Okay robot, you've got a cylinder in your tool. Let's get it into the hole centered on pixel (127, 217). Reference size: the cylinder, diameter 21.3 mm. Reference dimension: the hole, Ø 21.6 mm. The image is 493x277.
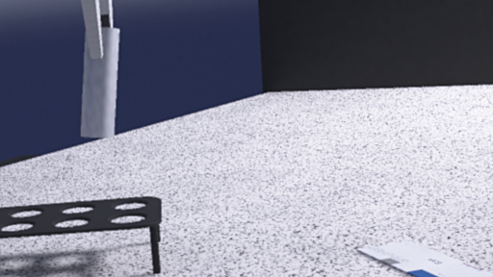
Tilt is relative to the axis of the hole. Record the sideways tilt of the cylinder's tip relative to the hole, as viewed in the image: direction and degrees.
Left, 8.3°

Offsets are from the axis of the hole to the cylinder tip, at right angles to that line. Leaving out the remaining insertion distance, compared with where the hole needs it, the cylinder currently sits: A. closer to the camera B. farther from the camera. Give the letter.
B

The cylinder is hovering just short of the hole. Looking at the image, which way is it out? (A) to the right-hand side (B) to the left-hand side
B

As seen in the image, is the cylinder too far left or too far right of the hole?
Too far left

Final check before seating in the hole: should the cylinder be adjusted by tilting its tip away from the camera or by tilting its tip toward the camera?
It should be adjusted by tilting its tip 5.6° away from the camera.
